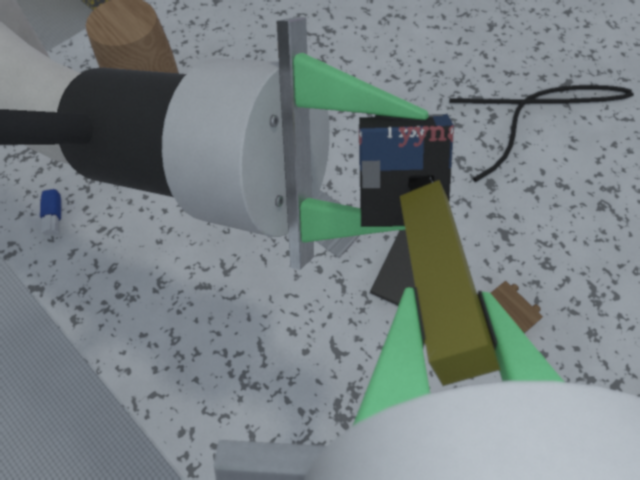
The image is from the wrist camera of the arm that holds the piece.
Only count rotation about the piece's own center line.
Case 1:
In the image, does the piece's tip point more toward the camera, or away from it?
Away
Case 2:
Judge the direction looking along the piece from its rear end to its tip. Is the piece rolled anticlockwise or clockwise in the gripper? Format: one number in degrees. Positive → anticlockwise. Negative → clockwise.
30
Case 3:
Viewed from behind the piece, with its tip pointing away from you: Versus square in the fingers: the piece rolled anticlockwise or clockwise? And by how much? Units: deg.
Anticlockwise, 30 degrees
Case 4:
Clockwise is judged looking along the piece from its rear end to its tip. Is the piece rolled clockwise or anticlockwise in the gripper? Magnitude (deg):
Anticlockwise, 30 degrees
